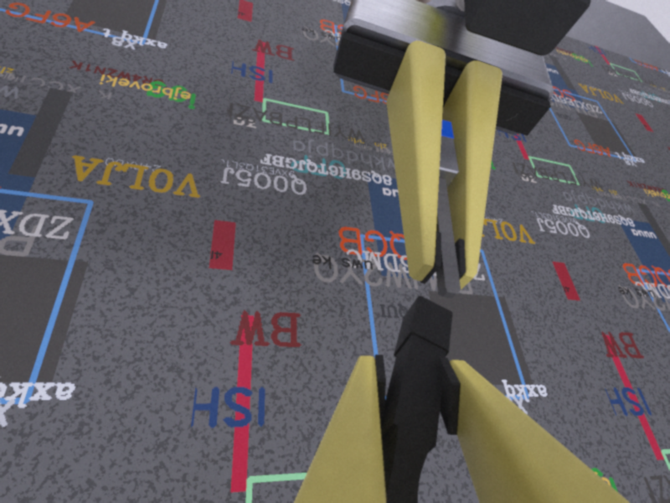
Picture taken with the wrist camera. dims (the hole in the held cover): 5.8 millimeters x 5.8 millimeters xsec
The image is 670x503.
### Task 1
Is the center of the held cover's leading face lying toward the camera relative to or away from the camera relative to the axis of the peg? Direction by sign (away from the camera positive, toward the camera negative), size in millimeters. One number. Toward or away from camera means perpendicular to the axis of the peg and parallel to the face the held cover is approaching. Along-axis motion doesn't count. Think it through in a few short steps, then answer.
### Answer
Leading end at [427, 315], peg at [449, 295]
Gap along the axis ≈ 8.4 mm
Pushed straight on, it lands at [425, 291]
Its miss has a component of 5.3 px toward the camera
Scale that way ≈ 1.51 px/mm
Offset = 5.3 / 1.51 = 3.5 mm
Answer: -3.5
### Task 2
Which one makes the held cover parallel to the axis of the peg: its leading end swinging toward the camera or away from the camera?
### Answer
toward
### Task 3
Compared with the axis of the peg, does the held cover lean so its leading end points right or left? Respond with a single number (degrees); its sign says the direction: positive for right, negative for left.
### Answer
+8
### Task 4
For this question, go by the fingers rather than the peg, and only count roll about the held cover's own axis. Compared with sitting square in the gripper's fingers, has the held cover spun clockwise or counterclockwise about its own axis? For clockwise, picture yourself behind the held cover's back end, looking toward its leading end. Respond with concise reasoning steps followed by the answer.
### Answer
Across its leading end, its midline runs from [410, 306] to [444, 323]
Square in the fingers, that would run from [408, 311] to [446, 318]
So it's rolled about 22° clockwise
Answer: clockwise
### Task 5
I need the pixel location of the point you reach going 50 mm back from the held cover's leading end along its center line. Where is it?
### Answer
[399, 469]
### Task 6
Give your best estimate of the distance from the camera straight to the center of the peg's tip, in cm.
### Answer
13.3 cm
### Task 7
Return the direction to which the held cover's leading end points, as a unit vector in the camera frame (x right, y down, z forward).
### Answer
[0.31, -0.51, 0.80]
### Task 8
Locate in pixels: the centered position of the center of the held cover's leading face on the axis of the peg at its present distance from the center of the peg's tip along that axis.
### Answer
[452, 318]
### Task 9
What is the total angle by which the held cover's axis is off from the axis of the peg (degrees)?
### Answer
26 deg
